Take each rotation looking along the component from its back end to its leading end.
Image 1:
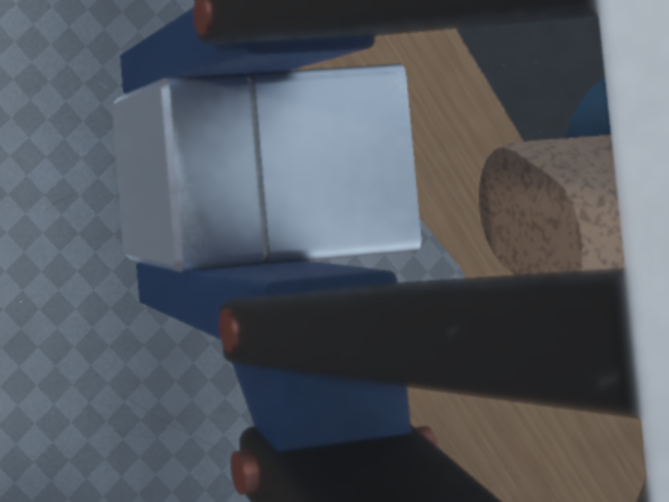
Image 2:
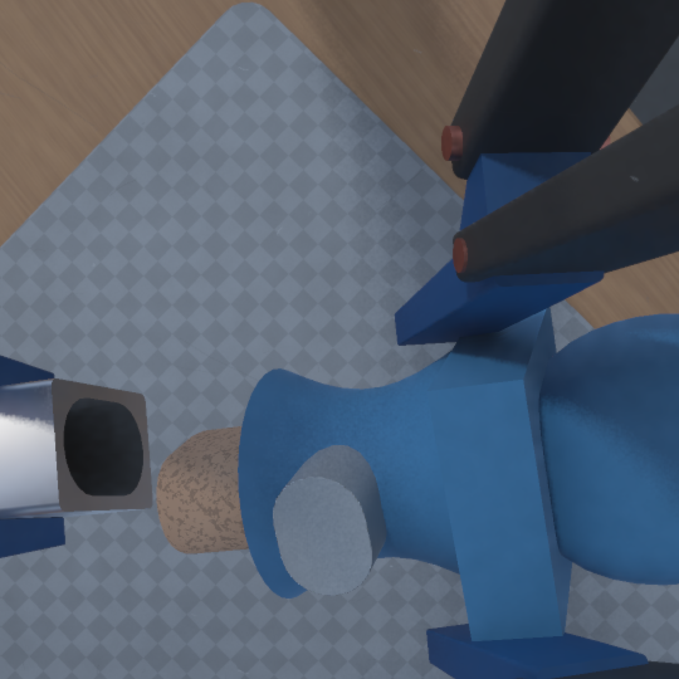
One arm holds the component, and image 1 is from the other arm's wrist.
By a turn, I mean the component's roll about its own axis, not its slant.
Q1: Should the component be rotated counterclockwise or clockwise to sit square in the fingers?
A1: clockwise
